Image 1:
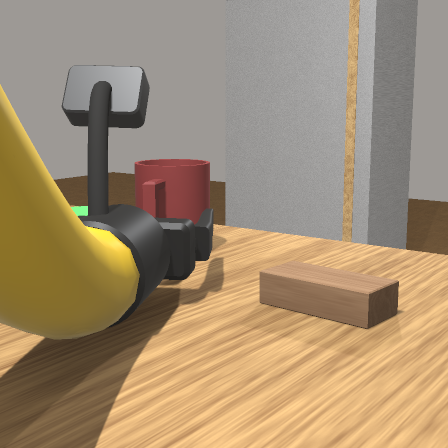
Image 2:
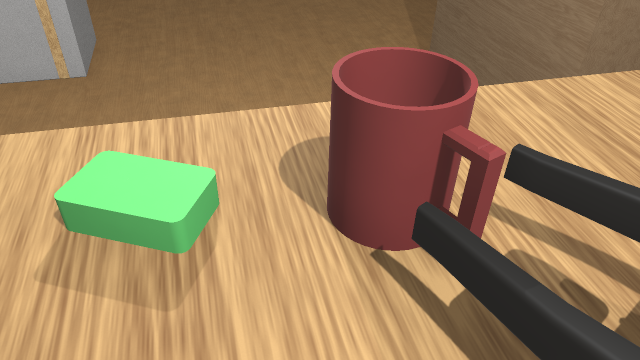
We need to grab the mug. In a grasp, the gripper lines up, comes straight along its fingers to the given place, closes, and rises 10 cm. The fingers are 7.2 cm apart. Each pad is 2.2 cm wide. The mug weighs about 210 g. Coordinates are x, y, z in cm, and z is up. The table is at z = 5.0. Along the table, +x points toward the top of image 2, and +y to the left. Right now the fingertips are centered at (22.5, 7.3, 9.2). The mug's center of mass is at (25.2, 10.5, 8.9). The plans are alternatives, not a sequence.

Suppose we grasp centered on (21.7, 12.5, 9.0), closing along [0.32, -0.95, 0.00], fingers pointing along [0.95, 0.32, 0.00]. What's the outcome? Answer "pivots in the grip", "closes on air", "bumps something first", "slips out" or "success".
bumps something first

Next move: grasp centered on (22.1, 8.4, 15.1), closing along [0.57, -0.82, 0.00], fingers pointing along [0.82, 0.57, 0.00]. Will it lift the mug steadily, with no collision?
No.

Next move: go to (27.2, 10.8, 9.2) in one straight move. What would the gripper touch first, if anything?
The mug
